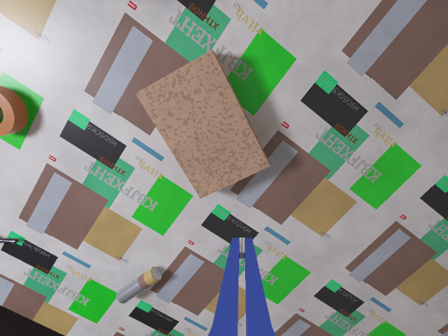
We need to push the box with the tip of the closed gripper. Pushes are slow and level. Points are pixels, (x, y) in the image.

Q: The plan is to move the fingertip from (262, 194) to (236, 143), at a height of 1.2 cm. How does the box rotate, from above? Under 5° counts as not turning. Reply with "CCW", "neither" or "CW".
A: CCW
